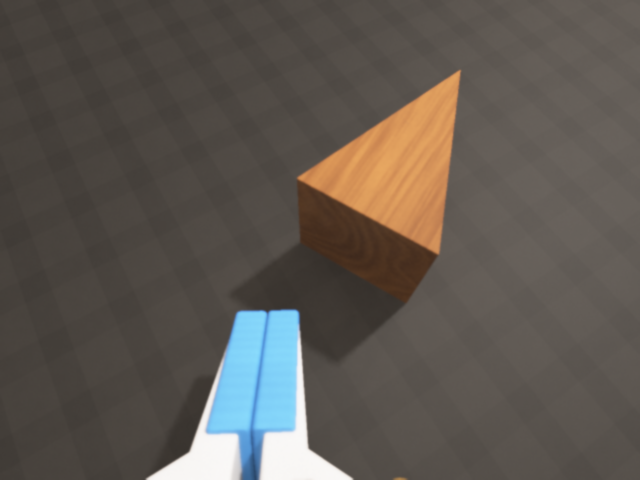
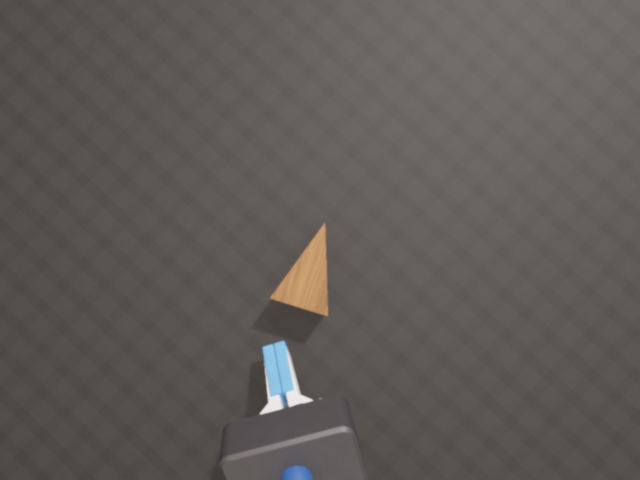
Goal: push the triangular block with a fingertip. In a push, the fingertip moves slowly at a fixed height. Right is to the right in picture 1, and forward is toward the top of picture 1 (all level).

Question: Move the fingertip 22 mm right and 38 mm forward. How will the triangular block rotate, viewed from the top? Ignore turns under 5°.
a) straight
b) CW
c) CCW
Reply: b
